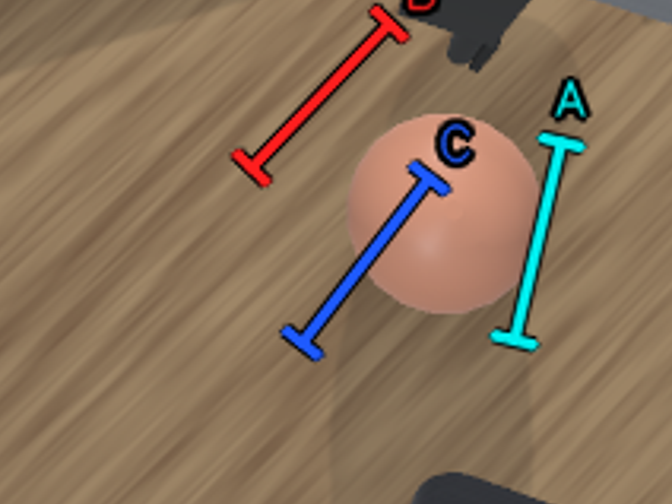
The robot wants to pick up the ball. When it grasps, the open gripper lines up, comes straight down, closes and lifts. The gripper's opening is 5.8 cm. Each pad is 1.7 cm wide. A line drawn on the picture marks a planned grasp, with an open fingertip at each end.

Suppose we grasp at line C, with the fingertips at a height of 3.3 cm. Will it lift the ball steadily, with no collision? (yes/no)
no
